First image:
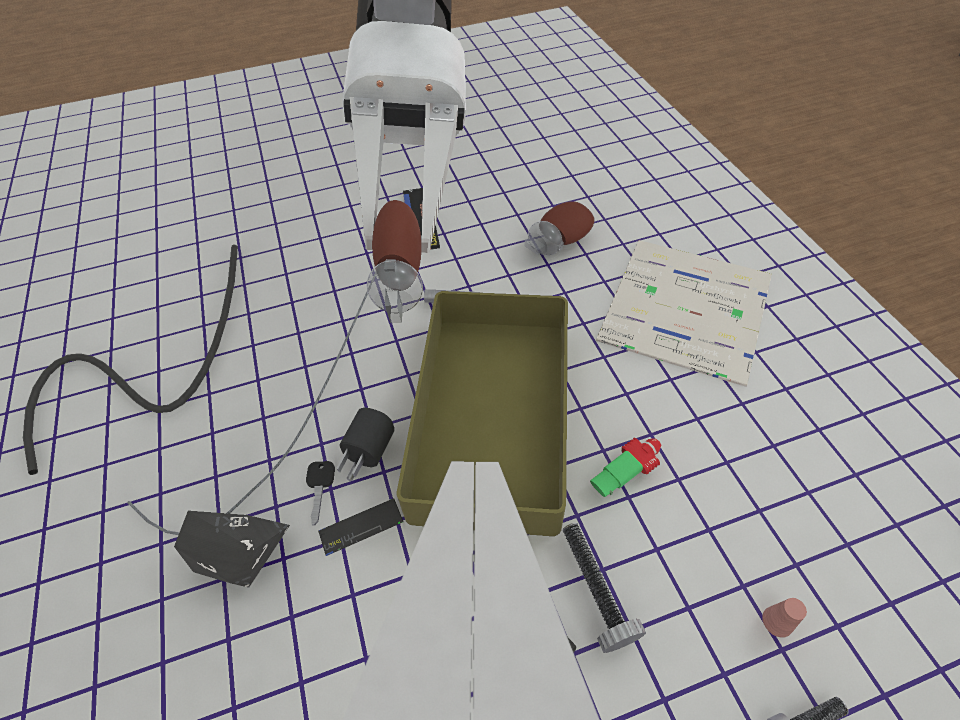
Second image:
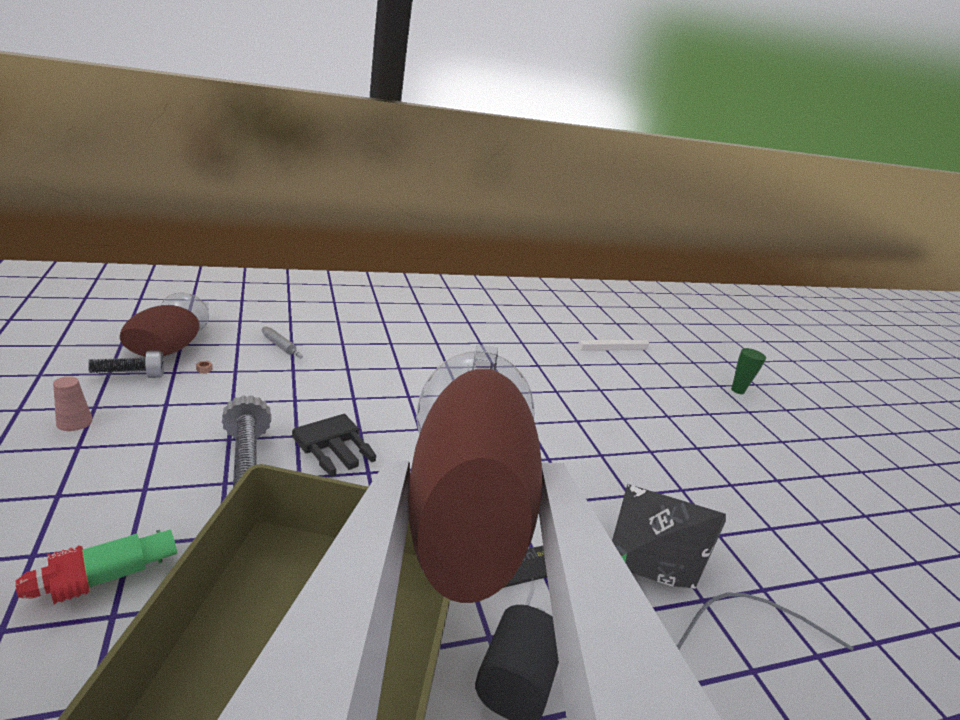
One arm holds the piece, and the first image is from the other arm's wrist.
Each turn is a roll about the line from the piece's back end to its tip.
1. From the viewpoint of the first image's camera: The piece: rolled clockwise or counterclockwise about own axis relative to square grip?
counterclockwise

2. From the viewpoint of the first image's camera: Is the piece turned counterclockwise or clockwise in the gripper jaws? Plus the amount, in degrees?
8° counterclockwise

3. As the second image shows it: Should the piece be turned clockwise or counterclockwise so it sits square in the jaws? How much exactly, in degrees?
8° counterclockwise

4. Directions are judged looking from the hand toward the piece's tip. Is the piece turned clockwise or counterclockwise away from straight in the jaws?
clockwise
